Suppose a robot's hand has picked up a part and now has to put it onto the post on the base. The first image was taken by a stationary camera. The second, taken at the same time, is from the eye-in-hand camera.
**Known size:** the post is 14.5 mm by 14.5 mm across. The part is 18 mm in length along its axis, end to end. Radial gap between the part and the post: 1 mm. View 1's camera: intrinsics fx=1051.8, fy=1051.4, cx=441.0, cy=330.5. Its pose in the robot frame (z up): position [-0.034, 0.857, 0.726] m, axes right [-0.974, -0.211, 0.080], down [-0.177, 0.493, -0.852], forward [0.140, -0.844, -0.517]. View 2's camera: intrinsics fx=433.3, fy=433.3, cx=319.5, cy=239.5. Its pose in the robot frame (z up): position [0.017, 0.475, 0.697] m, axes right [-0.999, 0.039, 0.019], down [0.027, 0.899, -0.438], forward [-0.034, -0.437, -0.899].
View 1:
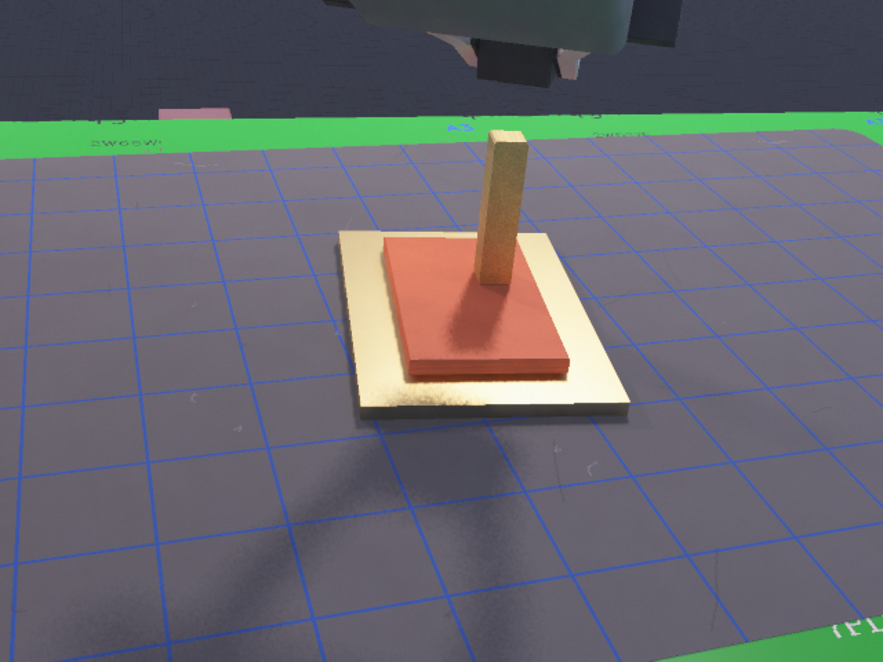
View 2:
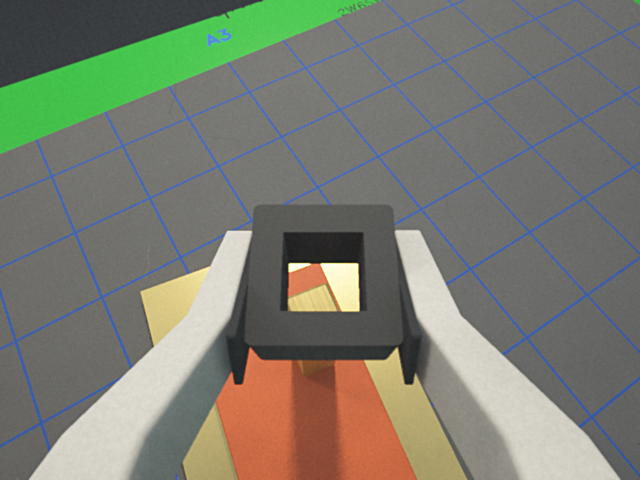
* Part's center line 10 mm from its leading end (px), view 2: [323, 283]
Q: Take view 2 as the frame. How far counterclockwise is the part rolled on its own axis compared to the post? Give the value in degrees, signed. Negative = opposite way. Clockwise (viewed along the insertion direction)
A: -23
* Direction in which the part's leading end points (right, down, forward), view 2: [0.01, 0.41, 0.91]
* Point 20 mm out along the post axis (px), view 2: [314, 288]
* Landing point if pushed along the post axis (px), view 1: [511, 141]
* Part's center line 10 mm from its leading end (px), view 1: [521, 47]
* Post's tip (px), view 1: [508, 136]
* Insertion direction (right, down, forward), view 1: [-0.08, 0.85, 0.52]
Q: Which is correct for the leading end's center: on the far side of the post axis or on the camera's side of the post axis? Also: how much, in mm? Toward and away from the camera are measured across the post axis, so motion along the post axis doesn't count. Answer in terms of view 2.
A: 5 mm to the camera's side
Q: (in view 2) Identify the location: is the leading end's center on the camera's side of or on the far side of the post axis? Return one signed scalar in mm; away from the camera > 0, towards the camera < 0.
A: -5
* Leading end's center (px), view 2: [323, 296]
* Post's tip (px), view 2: [314, 310]
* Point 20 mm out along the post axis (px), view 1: [514, 90]
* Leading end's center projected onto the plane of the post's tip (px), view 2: [320, 328]
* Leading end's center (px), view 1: [519, 72]
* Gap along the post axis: 29 mm
